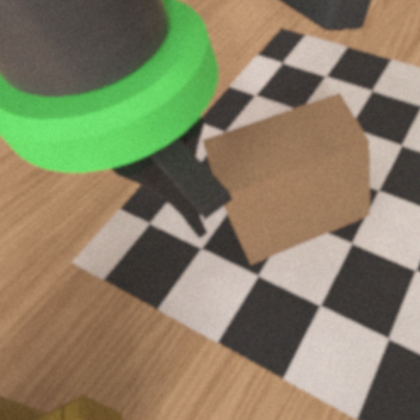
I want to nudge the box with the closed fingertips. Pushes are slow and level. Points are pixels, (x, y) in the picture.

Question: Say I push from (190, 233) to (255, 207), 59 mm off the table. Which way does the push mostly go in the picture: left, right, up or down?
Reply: right

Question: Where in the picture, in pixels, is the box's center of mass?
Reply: (294, 181)

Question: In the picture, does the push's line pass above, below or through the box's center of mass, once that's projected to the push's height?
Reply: Below it

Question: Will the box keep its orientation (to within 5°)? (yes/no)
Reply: no
